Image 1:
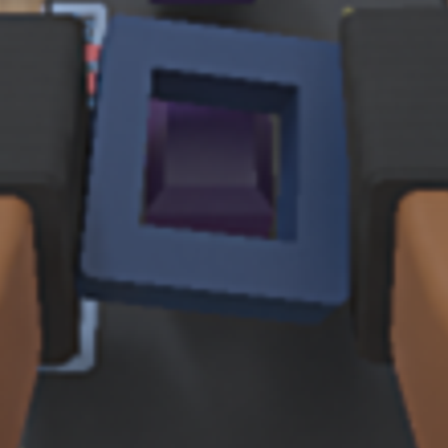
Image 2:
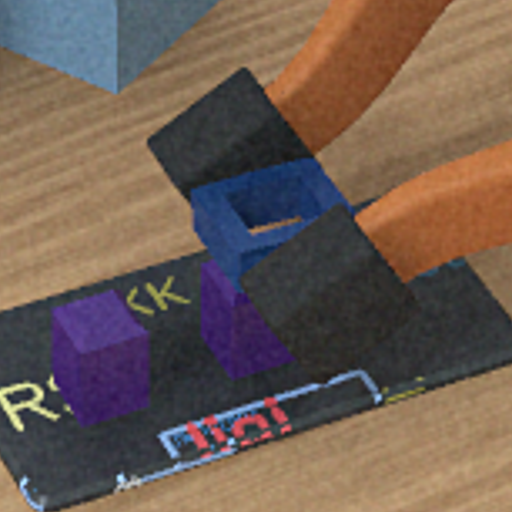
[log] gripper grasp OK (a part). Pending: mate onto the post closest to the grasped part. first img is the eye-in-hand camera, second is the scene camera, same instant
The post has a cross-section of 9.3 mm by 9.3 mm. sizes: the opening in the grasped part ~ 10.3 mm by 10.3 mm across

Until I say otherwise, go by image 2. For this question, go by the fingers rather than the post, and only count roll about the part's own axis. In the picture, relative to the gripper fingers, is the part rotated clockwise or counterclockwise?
It's rotated clockwise.

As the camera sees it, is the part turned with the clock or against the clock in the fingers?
with

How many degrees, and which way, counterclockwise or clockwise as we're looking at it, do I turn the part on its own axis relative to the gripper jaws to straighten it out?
4 degrees counterclockwise

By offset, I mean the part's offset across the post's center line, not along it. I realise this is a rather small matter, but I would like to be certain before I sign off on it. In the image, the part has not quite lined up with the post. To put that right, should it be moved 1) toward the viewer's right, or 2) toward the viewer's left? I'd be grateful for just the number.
2

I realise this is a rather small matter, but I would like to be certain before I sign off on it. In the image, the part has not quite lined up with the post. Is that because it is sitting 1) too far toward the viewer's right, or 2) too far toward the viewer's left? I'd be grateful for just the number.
1

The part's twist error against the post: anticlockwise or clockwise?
The twist error is clockwise.

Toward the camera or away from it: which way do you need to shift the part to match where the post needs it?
Toward

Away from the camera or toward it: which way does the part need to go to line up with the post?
toward

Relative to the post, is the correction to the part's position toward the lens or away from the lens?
Toward the lens

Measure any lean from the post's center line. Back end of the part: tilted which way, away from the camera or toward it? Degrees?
Away from the camera, 7°

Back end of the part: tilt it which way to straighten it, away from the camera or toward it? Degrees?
Toward the camera, 7°

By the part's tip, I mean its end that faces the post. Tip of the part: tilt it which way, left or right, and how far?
3° to the left

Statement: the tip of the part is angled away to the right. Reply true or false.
true
